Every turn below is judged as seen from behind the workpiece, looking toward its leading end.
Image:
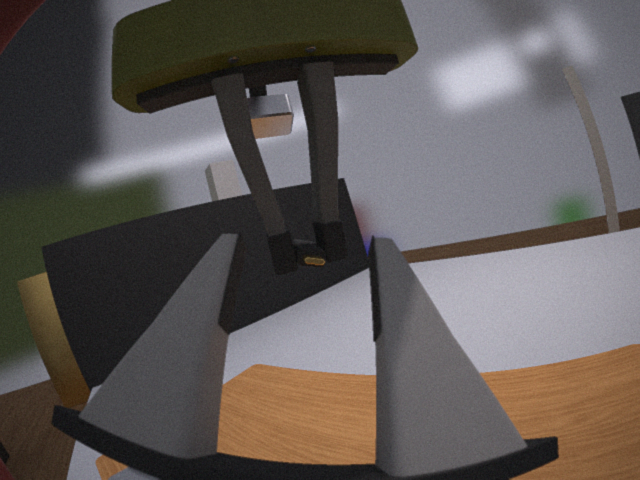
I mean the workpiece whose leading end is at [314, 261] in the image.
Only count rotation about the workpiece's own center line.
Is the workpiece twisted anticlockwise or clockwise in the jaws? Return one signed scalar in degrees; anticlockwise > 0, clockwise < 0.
+21

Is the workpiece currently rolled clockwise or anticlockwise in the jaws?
Anticlockwise
